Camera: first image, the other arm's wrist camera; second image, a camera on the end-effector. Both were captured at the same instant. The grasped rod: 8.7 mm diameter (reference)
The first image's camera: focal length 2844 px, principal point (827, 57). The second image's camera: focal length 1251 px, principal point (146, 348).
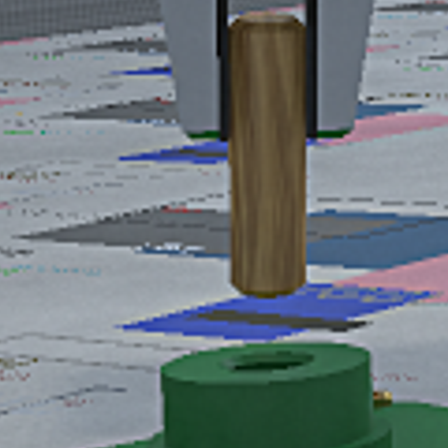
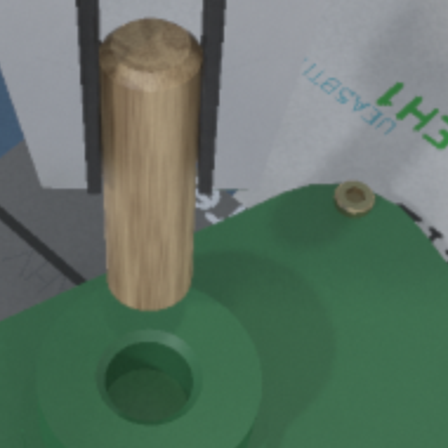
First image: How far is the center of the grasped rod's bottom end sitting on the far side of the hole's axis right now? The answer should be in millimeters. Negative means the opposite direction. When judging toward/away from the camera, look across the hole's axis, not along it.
-6
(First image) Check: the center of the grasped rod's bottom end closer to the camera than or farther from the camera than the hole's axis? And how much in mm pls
Closer, 6 mm
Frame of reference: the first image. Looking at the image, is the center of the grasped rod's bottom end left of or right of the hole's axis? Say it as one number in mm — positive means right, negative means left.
1
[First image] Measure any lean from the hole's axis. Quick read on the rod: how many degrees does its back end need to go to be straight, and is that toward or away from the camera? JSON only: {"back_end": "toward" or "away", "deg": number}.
{"back_end": "away", "deg": 7}
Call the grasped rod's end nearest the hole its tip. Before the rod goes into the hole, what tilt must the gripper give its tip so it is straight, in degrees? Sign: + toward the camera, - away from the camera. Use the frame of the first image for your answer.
+7°
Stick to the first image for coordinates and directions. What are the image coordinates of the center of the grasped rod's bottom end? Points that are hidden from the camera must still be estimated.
(267, 290)
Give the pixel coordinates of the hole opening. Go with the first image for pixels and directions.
(266, 361)
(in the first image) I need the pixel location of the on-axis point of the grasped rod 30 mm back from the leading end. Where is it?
(266, 35)
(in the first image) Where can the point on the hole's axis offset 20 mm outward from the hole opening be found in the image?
(257, 193)
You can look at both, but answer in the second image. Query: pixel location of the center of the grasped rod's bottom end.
(149, 282)
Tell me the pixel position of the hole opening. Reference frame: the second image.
(149, 376)
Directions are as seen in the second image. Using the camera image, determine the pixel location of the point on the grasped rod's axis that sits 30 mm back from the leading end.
(150, 63)
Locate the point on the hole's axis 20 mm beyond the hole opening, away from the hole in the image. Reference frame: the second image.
(159, 280)
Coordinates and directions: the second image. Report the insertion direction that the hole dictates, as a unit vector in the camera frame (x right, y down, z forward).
[-0.04, 0.47, 0.88]
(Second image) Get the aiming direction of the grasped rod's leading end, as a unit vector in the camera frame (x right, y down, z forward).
[0.00, 0.57, 0.82]
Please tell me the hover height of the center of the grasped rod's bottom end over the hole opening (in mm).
9 mm
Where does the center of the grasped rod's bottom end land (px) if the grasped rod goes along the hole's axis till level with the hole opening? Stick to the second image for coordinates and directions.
(145, 326)
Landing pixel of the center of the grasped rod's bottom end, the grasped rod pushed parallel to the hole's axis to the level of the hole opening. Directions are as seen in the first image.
(272, 371)
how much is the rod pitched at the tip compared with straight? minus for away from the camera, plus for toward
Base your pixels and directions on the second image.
+6°
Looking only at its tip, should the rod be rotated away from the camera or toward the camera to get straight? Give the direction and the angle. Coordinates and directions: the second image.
Away from the camera, 6°
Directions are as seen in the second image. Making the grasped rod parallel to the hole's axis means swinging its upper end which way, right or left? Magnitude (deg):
Right, 3 degrees
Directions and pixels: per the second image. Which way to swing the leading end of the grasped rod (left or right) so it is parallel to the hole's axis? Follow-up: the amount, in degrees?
Left, 3 degrees
